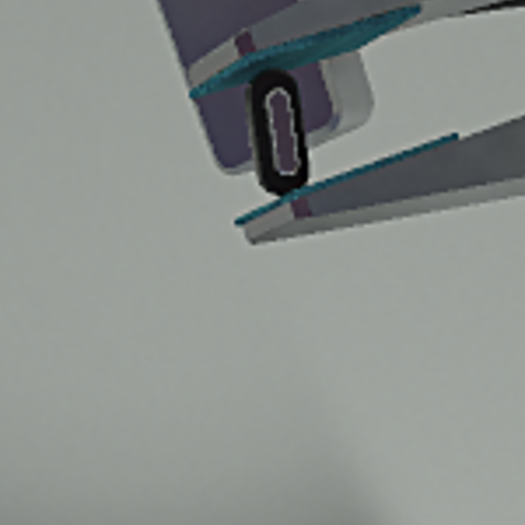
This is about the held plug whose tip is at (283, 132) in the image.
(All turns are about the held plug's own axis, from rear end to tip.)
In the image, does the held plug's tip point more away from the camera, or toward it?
toward
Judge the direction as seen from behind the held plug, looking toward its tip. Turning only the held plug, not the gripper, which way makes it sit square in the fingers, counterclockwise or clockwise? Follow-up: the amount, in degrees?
clockwise, 12°
